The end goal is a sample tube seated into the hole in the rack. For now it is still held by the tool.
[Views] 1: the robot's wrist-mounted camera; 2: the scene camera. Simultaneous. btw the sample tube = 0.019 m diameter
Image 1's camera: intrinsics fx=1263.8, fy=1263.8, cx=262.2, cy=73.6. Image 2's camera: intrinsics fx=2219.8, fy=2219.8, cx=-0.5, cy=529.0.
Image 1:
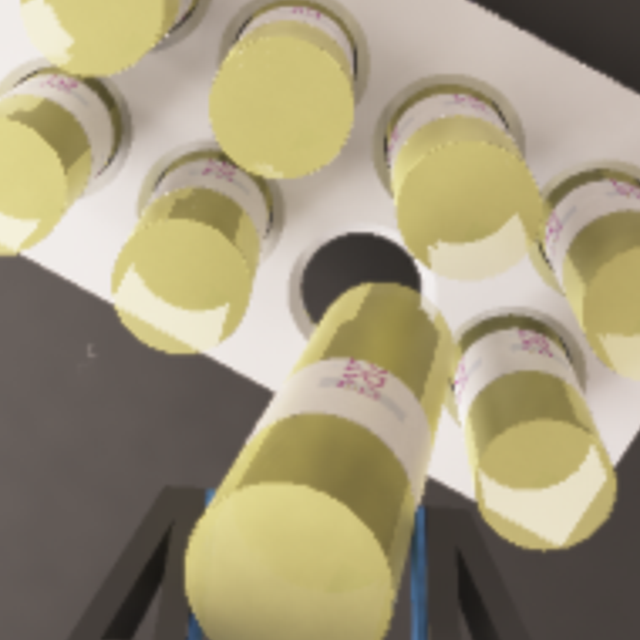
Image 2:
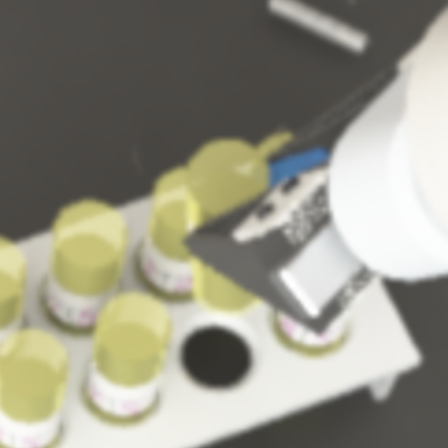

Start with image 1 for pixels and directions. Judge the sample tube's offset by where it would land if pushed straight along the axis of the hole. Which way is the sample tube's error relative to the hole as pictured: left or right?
Right
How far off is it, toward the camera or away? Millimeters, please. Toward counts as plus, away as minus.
+3.1 mm
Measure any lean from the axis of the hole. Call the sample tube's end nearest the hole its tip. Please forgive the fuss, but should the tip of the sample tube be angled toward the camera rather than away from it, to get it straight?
Yes
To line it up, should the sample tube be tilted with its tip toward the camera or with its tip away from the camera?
Tilt it 4° with its tip toward the camera.
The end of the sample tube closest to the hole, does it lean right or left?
It leans right.
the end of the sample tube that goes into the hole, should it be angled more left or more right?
left
